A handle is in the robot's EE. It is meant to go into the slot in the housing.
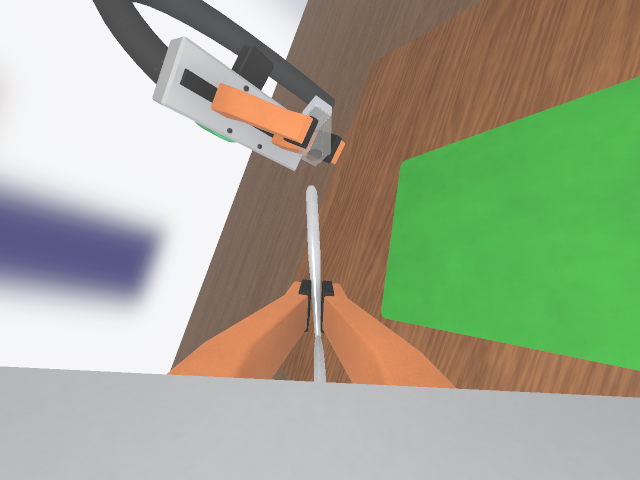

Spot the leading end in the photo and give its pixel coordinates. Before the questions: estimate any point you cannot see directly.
(311, 187)
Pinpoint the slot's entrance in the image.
(314, 155)
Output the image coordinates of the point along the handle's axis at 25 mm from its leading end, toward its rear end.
(312, 222)
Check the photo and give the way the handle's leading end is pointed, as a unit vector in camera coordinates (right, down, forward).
[-0.05, -0.93, 0.35]
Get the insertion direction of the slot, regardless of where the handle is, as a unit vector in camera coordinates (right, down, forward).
[0.04, -0.90, 0.43]
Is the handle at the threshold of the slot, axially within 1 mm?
No
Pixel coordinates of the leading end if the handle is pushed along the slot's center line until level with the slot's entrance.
(313, 156)
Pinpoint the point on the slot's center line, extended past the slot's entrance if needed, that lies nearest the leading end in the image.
(312, 186)
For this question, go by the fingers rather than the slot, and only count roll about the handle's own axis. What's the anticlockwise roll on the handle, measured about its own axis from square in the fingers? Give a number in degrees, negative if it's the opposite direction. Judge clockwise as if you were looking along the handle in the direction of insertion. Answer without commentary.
0
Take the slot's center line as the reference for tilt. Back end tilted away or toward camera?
away
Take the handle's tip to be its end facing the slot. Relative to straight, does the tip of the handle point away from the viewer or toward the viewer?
toward
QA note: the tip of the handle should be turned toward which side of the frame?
Right
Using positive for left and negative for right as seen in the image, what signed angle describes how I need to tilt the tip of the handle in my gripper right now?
-5°
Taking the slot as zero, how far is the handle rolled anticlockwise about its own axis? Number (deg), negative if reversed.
36
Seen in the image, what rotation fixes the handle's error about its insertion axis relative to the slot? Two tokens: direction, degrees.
clockwise 36
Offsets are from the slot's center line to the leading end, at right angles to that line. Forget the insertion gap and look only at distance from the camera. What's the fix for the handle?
Move it toward the camera.
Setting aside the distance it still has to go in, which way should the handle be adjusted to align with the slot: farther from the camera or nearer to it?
Nearer
